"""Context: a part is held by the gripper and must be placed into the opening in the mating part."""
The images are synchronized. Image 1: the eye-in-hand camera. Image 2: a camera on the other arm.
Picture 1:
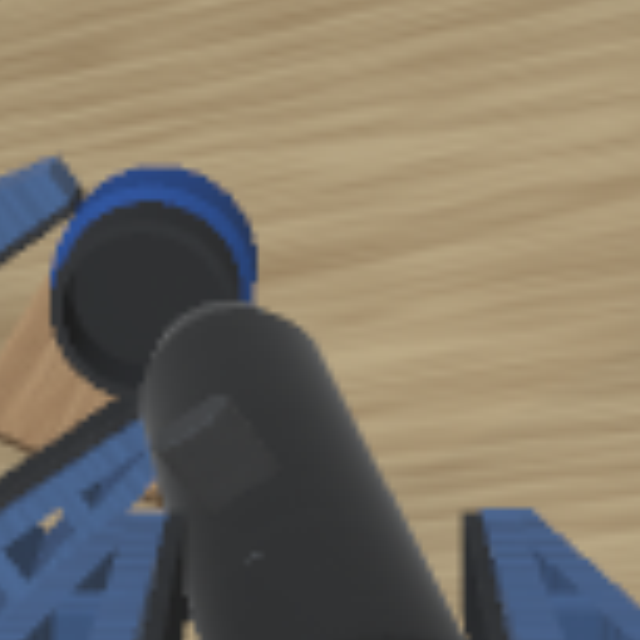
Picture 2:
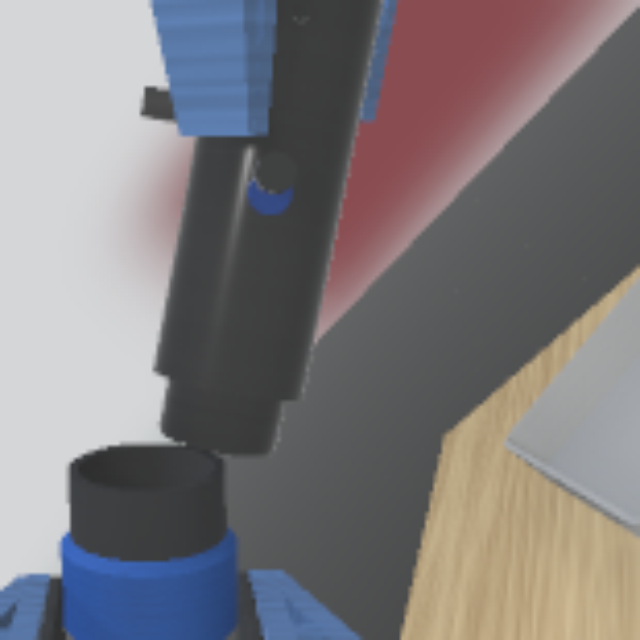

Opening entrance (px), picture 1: (143, 312)

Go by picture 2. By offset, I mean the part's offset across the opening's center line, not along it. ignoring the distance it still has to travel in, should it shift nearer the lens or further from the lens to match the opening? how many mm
nearer the lens, 5 mm
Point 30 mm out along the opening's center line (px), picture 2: (140, 249)
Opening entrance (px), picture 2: (146, 466)
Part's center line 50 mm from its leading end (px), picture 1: (310, 597)
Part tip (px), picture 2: (216, 441)
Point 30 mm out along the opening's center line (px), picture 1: (115, 401)
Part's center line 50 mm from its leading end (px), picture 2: (285, 82)
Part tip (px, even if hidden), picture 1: (223, 364)
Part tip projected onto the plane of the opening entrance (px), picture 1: (224, 359)
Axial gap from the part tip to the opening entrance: 2 mm
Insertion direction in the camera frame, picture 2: [0.03, 0.97, 0.25]

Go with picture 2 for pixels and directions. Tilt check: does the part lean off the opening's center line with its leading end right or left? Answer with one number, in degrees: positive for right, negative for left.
-11

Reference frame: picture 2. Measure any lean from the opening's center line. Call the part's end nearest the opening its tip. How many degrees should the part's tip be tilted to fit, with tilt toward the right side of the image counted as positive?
11°

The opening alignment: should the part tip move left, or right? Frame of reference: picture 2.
Left

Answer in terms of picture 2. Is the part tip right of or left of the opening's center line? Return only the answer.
Right
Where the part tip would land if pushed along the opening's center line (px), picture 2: (216, 455)
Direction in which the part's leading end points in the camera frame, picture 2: [-0.17, 0.97, 0.15]

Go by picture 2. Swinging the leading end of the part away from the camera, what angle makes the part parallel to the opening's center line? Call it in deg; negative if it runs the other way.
7

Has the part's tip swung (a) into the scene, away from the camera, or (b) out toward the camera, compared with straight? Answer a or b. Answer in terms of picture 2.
b

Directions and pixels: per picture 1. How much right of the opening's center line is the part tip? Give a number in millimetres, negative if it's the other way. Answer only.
10

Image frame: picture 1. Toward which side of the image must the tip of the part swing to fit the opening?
Right
